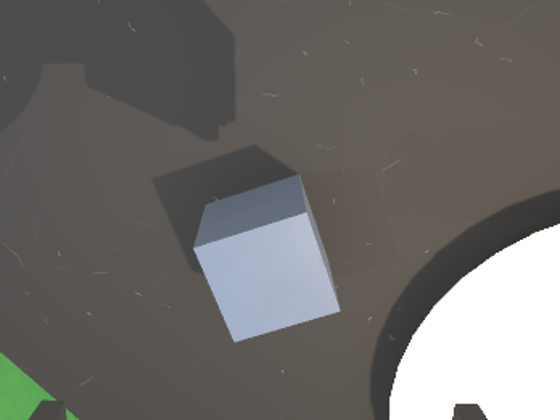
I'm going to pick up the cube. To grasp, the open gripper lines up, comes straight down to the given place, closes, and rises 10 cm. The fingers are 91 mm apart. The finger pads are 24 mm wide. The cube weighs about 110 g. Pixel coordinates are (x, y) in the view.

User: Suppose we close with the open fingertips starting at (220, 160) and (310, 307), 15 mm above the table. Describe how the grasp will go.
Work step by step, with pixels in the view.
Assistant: Way in: clear.
The fingers overlap it by 35 mm from their tips.
Width at the pads: 54 mm
Once gripped, the pads press on it about 5° from head-on.
Weight: about 110 g
Center of mass: (268, 254), 2 mm horizontally from the middle of where it's gripped
The pads can hold that.
Answer: It's held firmly, and lifts cleanly.
